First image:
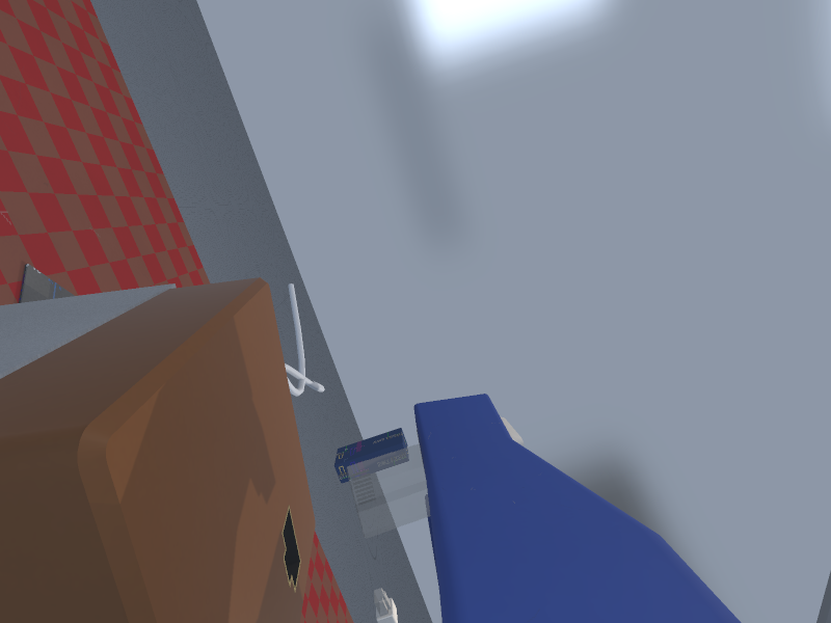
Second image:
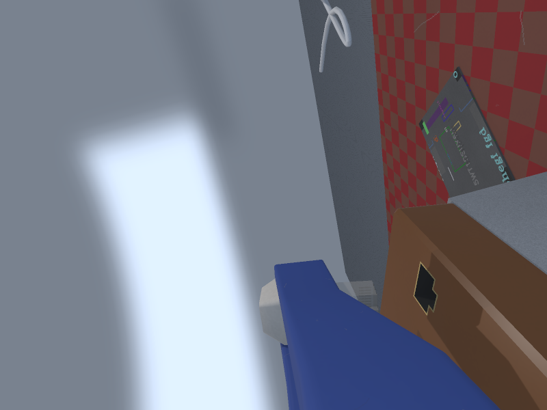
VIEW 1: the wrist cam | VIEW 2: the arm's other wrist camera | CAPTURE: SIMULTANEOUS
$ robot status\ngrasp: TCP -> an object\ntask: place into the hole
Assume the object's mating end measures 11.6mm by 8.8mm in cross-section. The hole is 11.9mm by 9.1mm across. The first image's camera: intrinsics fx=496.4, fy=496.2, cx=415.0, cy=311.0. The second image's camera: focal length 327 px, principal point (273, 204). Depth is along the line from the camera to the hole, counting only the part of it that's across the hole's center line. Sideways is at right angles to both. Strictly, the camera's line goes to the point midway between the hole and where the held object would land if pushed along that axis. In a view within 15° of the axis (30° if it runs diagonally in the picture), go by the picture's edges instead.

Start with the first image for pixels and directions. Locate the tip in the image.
(354, 502)

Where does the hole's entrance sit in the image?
(291, 547)

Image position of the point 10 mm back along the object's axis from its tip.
(406, 485)

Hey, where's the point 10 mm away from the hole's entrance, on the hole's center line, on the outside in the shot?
(346, 539)

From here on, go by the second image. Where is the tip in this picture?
(375, 304)

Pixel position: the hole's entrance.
(423, 288)

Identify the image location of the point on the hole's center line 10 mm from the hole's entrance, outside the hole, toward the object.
(388, 292)

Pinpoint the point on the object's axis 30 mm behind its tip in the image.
(271, 309)

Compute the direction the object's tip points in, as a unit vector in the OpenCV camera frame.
[0.99, -0.08, -0.12]

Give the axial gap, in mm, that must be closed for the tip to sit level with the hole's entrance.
12.4 mm

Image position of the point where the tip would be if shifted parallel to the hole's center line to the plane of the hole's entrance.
(416, 299)

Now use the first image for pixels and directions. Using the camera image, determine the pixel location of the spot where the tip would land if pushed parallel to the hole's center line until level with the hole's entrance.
(287, 513)

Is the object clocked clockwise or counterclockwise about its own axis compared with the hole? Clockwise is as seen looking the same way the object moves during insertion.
Counterclockwise

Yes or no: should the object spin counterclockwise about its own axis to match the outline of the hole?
No

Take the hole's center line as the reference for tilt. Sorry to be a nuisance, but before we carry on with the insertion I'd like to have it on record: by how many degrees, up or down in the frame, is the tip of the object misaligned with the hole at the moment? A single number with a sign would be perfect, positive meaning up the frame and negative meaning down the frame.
-10°

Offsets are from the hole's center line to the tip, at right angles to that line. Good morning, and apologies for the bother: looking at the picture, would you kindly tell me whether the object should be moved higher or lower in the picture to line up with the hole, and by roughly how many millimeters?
Lower, by 5.9 mm

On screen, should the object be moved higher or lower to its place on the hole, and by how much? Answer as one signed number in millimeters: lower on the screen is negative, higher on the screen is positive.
-5.9 mm

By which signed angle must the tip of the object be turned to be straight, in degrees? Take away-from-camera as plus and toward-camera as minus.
+5°
